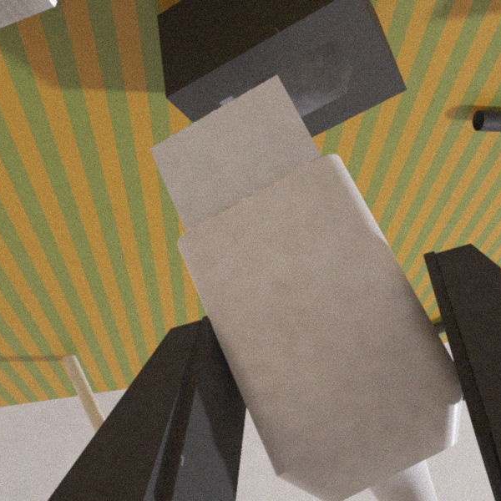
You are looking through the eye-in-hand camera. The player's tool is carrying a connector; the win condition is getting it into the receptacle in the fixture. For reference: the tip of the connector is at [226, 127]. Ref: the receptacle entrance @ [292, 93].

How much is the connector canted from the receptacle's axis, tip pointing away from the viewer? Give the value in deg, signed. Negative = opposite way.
-11
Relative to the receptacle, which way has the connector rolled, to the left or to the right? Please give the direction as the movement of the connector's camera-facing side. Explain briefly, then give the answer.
Across its tip, its midline runs from [166, 161] to [286, 92]
Matched to the receptacle, that would run from [172, 165] to [283, 87]
So it's rolled about 9° to the right
=> Right
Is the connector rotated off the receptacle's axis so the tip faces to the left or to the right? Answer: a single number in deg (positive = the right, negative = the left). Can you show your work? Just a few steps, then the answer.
Tip at [226, 127]
50 mm back along its center line: [372, 423]
If it were straight, that would be at [281, 446]
The difference has a component of 92.8 px to the right
At about 8.03 px/mm, that's 92.8 / 8.03 = 11.6 mm
Its tail end leans asin(11.6 / 50) = 13° that way, so its tip points to the left
=> -13
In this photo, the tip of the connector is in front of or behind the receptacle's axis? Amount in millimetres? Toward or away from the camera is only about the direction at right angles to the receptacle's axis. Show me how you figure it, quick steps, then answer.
Tip at [226, 127], receptacle at [292, 93]
Gap along the axis ≈ 10.9 mm
Pushed straight in, it lands at [217, 79]
Its miss has a component of 28.9 px toward the viewer
Scale that way ≈ 4.34 px/mm
Offset = 28.9 / 4.34 = 6.7 mm
=> In front, 6.7 mm
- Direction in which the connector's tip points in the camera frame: [-0.43, -0.85, 0.30]
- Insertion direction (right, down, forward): [-0.20, -0.85, 0.49]
